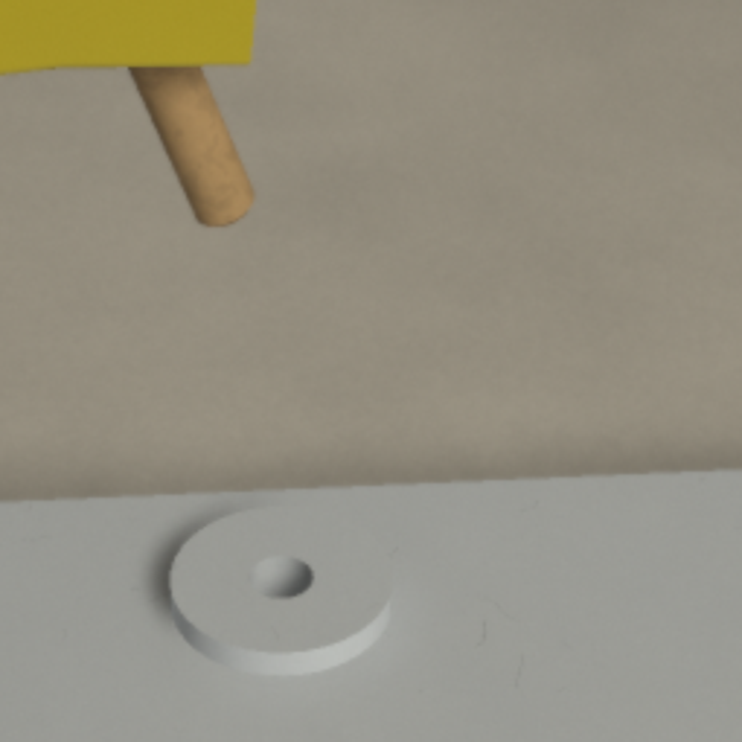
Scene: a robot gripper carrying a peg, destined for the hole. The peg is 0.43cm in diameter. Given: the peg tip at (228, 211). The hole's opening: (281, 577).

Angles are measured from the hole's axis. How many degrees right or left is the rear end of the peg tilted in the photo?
20° left.
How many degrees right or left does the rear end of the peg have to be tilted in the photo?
20° right.
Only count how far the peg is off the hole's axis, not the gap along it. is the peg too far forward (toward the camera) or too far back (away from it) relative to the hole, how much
too far back, 4 mm
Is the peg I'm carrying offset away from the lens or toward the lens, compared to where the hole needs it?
It's offset away from the lens.
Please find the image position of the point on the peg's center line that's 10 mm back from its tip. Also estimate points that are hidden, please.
(174, 90)
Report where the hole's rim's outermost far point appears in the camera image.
(281, 556)
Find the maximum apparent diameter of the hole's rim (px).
64 px
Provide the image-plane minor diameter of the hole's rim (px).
42 px
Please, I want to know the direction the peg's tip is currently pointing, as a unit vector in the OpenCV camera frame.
[0.40, 0.61, 0.68]
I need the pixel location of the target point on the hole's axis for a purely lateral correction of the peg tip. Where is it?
(282, 244)
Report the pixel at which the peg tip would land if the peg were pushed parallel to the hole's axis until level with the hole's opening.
(232, 543)
